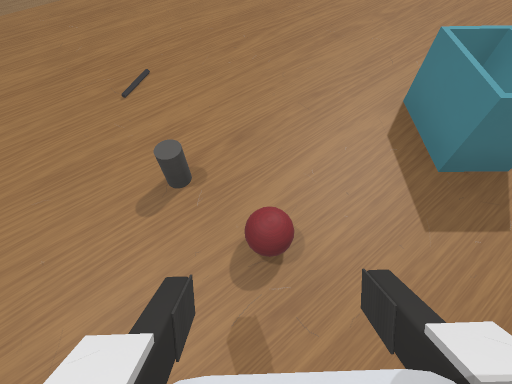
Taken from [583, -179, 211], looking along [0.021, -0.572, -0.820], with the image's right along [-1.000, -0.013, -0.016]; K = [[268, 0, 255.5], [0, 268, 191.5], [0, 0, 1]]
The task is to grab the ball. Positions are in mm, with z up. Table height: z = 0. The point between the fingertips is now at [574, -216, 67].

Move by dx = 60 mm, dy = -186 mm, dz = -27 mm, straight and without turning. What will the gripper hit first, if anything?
The plastic cylinder

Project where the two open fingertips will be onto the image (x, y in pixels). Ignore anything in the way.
[167, 108] and [253, 105]
